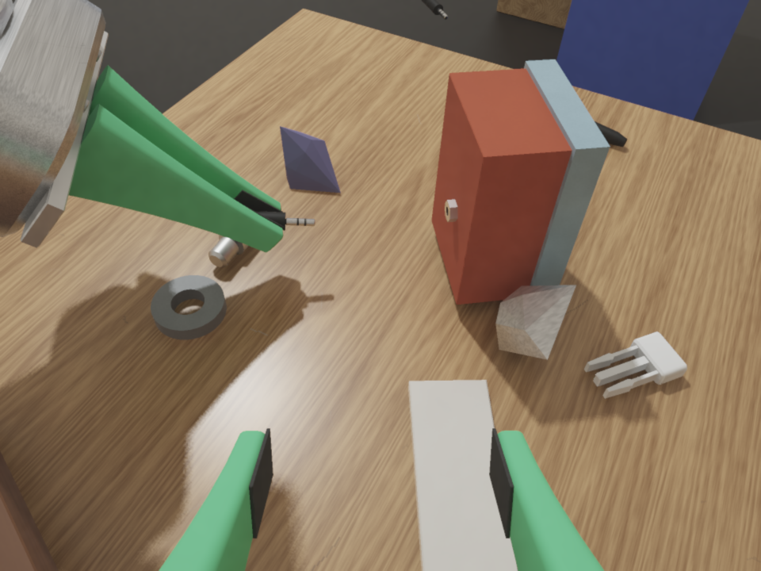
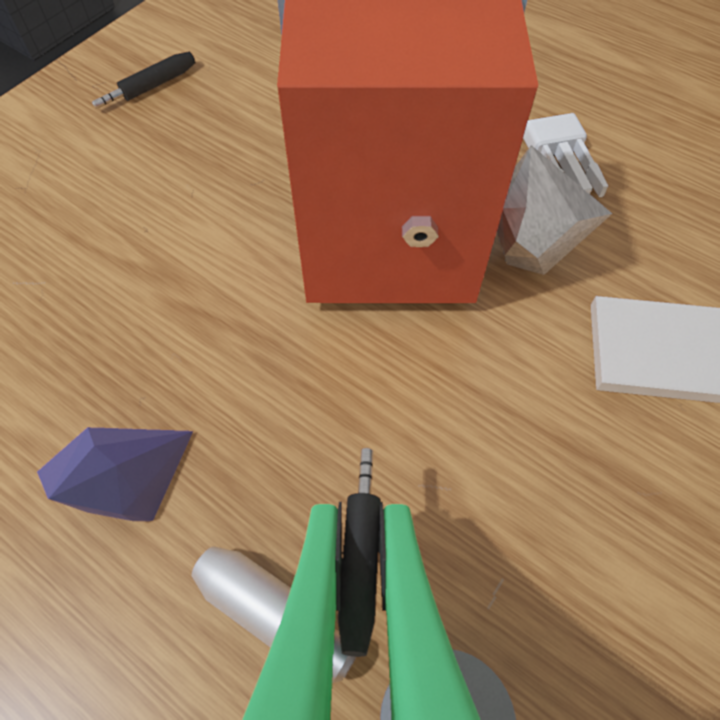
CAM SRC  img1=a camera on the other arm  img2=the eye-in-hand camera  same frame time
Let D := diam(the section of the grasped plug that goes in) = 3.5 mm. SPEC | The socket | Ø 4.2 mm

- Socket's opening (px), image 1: (447, 211)
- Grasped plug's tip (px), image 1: (315, 222)
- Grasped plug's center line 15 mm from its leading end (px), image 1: (283, 221)
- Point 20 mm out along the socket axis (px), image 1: (404, 214)
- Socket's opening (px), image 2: (420, 236)
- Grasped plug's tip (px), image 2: (367, 449)
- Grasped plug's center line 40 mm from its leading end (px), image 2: (357, 607)
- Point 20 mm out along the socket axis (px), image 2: (423, 293)
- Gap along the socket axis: 5.94 cm
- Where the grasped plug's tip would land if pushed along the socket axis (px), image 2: (366, 267)
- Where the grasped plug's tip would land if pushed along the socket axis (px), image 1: (437, 212)
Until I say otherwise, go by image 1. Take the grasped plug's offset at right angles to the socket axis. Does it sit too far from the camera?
Yes.
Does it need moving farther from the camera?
No.
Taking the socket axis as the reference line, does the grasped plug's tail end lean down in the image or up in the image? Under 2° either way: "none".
Up
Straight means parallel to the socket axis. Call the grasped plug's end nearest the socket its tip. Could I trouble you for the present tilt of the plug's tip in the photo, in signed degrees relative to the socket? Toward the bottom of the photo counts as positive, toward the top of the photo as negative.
+7°
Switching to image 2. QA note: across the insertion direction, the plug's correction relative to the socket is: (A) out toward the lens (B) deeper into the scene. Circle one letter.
A
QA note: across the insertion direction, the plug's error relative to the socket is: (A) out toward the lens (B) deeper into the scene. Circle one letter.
B
